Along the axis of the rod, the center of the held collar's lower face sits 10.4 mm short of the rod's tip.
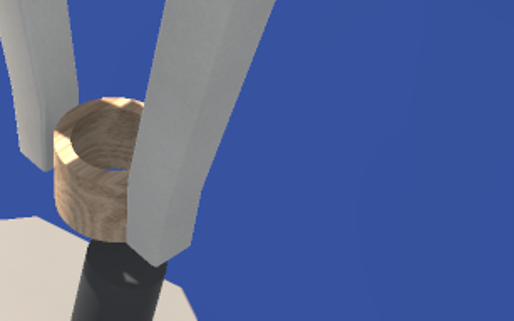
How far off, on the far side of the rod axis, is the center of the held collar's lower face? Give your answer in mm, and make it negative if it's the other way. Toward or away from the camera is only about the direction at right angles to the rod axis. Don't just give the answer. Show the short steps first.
Leading end at [114, 199], rod at [126, 258]
Gap along the axis ≈ 10.4 mm
Pushed straight on, it lands at [105, 235]
Its miss has a component of 16.9 px away from the camera
Scale that way ≈ 3.54 px/mm
Offset = 16.9 / 3.54 = 4.8 mm
Final answer: 4.8

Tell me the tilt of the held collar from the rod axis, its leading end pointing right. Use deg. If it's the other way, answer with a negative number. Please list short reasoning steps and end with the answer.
Leading end at [114, 199]
10 mm back along its center line: [114, 163]
If it were straight, that would be at [123, 162]
The difference has a component of 7.8 px left
At about 5.24 px/mm, that's 7.8 / 5.24 = 1.5 mm
Its top leans asin(1.5 / 10) = 9° that way, so its leading end points right
Final answer: 9

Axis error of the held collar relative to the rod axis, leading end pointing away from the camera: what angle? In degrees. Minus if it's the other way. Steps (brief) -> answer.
If it were straight, the held collar would be seen about 47° from end-on
It's seen about 44° from end-on
Its top leans 47 - 44 = 3° towards the camera, so its leading end points away from the camera
Final answer: 3
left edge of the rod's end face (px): [87, 248]
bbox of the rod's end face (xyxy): [86, 229, 166, 289]
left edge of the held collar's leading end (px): [56, 189]
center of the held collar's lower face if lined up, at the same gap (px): [136, 222]
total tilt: 9°
